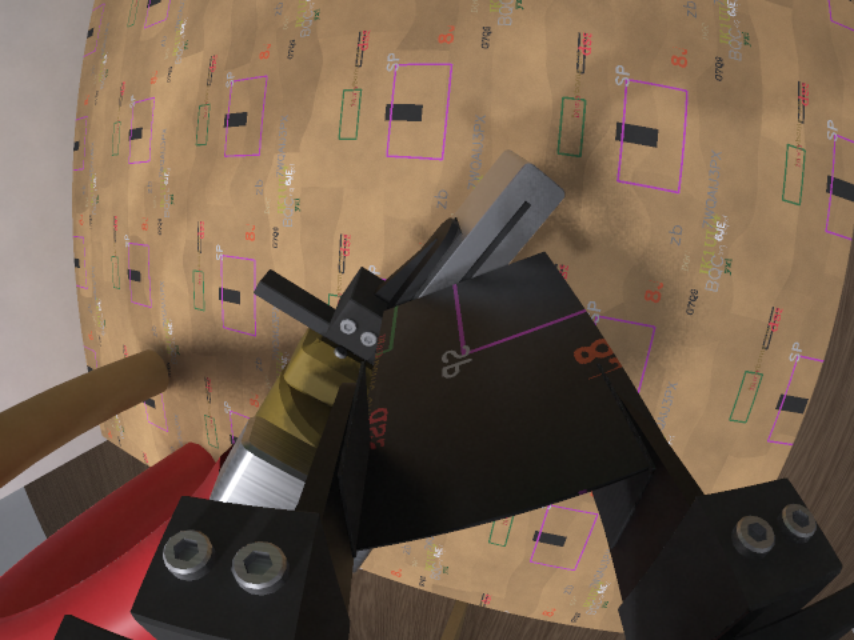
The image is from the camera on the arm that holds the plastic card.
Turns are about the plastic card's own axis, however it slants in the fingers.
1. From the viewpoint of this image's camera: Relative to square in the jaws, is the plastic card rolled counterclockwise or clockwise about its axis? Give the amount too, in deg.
Counterclockwise, 24 degrees

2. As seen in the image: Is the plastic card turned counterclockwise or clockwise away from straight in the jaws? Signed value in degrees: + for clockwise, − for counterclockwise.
-24

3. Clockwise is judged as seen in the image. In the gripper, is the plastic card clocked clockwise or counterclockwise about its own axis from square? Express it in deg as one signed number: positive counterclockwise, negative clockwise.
24

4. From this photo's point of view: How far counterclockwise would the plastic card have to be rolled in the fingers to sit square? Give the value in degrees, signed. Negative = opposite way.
-24
